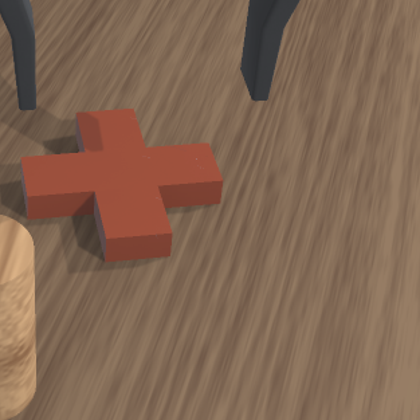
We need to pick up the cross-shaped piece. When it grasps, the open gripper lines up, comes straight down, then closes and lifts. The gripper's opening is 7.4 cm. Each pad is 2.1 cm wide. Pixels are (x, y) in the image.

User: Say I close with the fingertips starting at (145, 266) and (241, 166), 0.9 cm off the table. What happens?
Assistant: A finger catches its edge, and pushes it aside.
